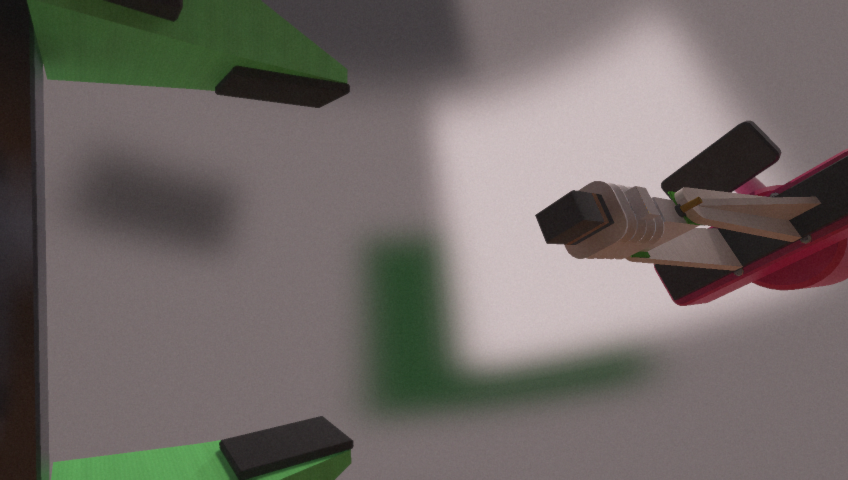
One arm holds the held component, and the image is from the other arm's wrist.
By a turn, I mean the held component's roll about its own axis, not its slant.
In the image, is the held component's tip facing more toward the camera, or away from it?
toward

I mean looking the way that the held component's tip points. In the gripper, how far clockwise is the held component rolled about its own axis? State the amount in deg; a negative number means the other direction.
-4.2

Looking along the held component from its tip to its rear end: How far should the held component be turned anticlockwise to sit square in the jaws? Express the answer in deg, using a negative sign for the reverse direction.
+4.2

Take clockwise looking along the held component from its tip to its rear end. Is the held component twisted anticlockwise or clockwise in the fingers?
clockwise
